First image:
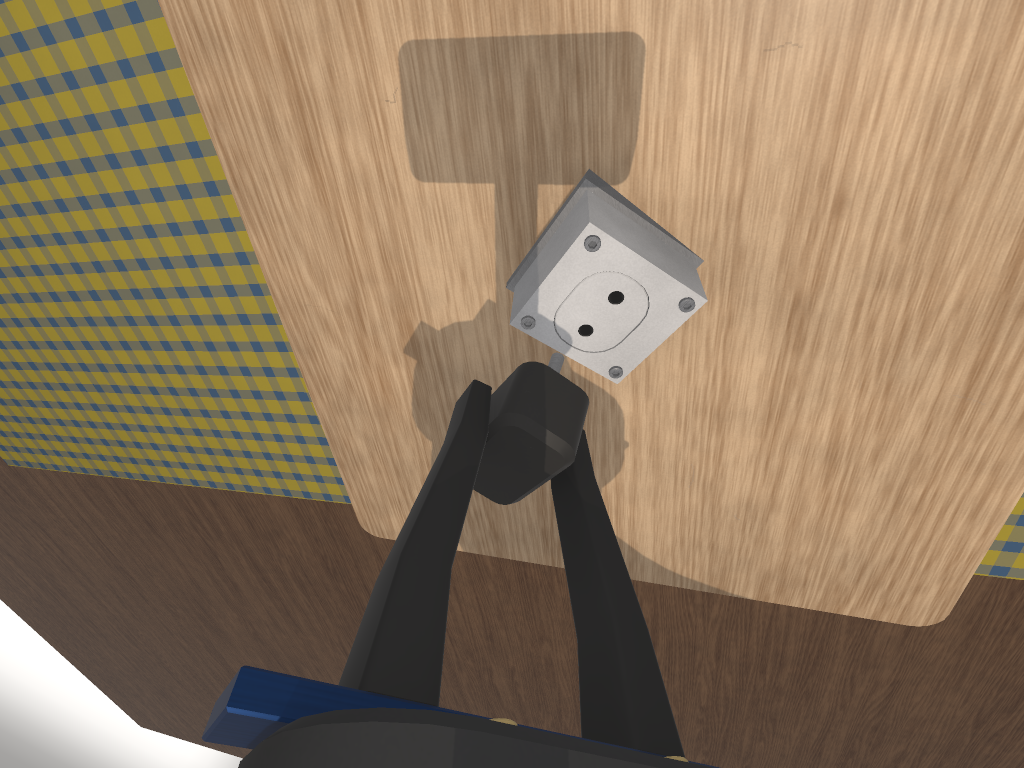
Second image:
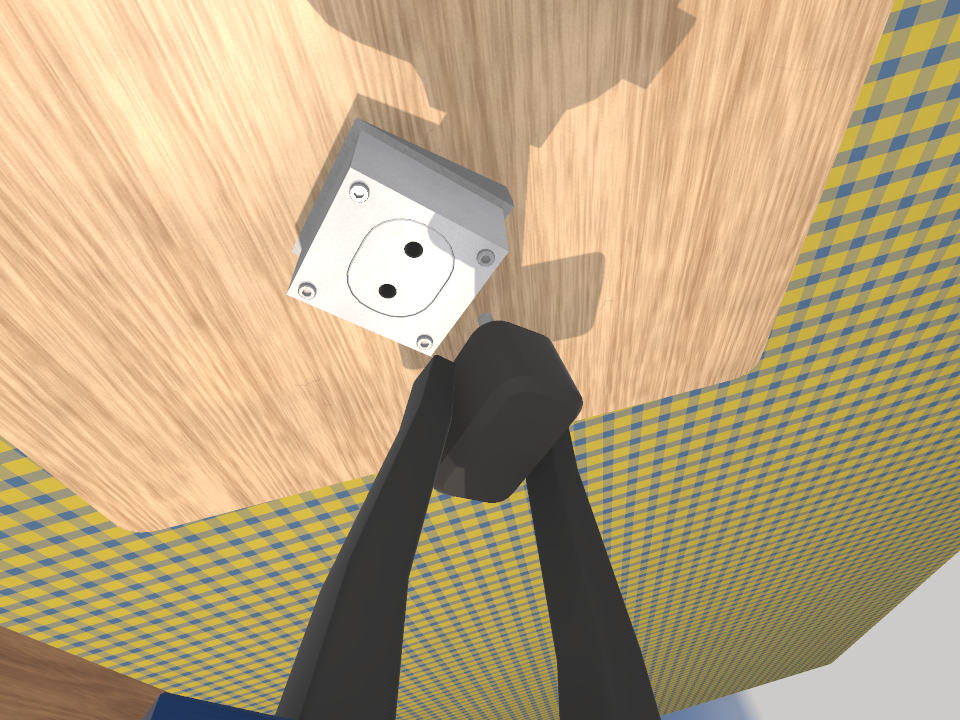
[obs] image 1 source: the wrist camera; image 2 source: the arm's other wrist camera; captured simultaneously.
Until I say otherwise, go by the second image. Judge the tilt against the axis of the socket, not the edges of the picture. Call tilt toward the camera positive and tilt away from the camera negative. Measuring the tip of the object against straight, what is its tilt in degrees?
-2°

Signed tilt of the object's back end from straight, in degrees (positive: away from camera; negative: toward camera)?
-2°

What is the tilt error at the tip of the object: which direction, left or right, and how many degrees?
Left, 12°

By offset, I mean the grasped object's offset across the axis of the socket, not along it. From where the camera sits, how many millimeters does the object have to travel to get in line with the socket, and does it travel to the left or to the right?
22 mm, to the left

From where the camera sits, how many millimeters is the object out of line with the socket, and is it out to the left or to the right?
22 mm, to the right

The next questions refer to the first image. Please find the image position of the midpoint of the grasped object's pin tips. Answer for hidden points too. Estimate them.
x=542, y=372

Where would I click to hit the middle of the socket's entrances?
x=600, y=314

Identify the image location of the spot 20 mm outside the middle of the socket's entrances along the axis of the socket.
x=603, y=345

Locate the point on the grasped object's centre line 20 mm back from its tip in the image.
x=527, y=412

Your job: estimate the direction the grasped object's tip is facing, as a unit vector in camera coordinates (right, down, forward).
[0.28, -0.66, 0.70]

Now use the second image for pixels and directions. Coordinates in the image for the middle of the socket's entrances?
x=400, y=271

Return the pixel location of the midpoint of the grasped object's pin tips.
x=467, y=342

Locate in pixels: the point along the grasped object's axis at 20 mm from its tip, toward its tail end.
x=484, y=388

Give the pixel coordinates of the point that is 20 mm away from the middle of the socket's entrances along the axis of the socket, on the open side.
x=396, y=306

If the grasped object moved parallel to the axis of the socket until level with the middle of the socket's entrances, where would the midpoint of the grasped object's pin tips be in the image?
x=465, y=271

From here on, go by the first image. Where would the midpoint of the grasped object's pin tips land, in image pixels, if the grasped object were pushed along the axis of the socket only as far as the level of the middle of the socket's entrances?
x=545, y=310
